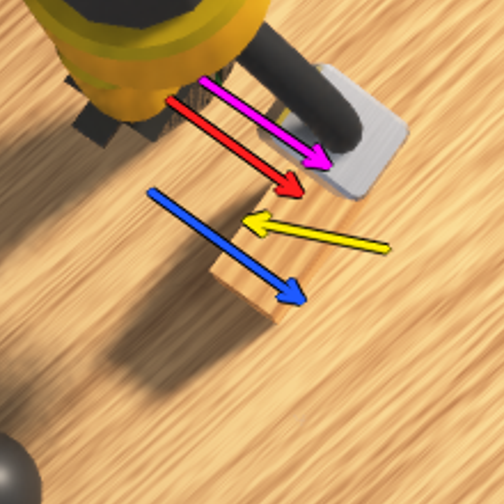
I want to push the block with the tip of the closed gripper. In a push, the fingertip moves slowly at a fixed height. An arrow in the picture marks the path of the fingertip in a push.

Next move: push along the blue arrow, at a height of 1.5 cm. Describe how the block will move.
It slides, and turns counterclockwise by about 55° (seen from above).
